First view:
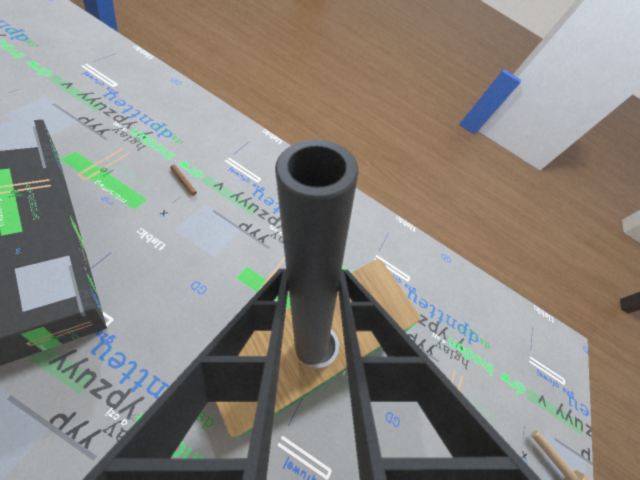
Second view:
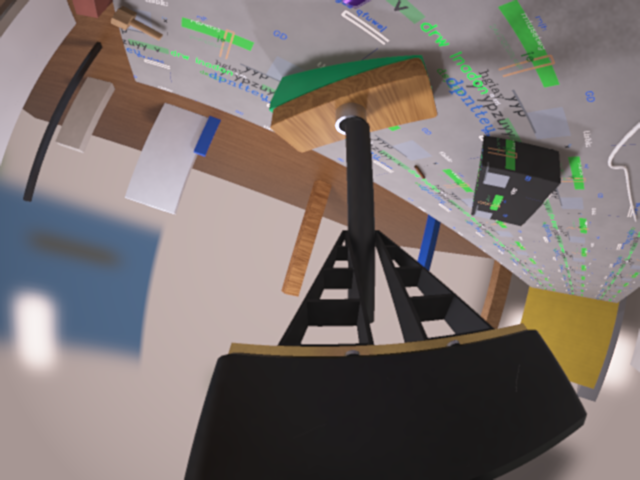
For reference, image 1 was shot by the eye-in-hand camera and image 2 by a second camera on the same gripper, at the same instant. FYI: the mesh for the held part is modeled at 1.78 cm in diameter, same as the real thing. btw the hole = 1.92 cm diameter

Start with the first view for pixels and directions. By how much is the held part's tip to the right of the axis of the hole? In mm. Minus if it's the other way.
-3.9
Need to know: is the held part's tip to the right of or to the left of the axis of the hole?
Left
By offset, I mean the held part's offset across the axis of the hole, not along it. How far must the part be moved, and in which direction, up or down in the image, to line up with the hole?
1.6 mm up
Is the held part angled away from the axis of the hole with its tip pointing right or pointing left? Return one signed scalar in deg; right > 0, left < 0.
1
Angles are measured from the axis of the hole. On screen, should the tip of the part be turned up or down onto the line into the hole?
up
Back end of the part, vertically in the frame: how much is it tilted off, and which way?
10°, up
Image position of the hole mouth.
(318, 345)
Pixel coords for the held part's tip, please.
(311, 348)
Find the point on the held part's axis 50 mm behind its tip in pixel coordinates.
(312, 314)
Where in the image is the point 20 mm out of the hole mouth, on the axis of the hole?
(320, 340)
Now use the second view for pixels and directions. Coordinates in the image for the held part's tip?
(357, 126)
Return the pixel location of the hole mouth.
(351, 125)
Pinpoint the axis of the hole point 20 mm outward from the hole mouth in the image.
(352, 147)
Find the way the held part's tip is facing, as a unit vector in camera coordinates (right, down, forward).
[0.00, -1.00, 0.06]
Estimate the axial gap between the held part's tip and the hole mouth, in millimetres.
1.7 mm
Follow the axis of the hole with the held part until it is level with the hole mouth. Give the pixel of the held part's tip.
(357, 124)
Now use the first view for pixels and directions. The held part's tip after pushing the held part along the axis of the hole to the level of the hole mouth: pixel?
(311, 348)
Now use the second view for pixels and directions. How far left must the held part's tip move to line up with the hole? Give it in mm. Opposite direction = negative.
4.1
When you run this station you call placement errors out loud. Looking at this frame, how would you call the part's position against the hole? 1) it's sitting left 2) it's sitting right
2
